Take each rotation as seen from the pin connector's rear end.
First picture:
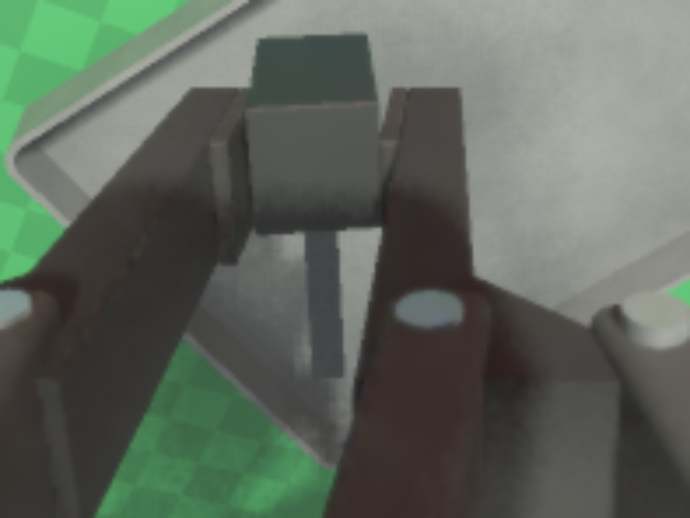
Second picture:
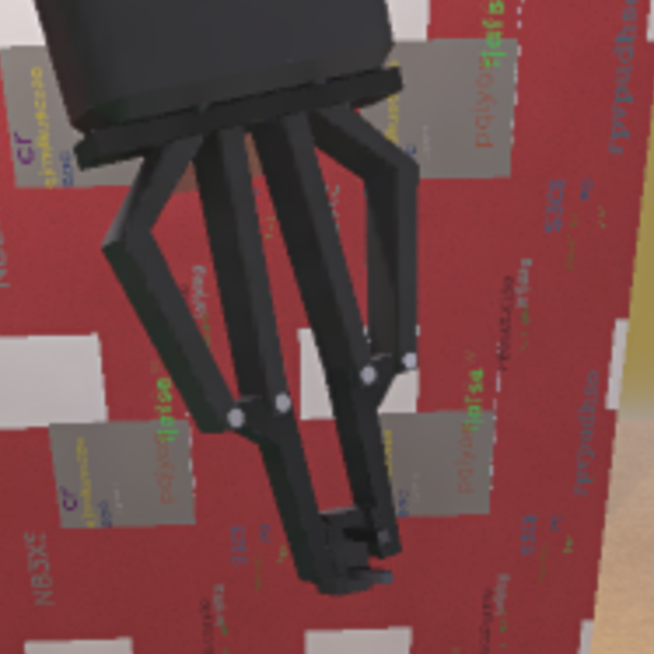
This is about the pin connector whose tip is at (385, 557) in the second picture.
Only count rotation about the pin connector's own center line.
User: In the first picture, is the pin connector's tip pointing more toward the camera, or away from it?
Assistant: away
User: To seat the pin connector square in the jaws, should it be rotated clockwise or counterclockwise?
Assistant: clockwise
